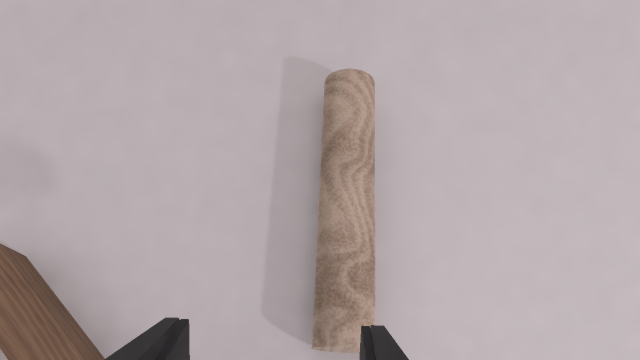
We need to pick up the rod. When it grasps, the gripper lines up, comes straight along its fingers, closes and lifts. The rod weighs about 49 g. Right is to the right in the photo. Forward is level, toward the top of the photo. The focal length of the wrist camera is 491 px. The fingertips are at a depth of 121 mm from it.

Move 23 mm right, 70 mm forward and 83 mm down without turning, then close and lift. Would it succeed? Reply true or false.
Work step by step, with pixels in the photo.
Open fingertips: (298, 201) and (389, 205)
Their height above the table: 26 mm
Way in: clear.
The fingers overlap it by 6 mm from their tips.
They meet a corner or a slope.
That's too steep for friction to hold.
Answer: false

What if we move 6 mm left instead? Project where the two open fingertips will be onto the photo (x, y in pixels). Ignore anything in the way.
(166, 342) and (335, 349)

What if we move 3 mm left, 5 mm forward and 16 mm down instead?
(192, 331) and (342, 337)
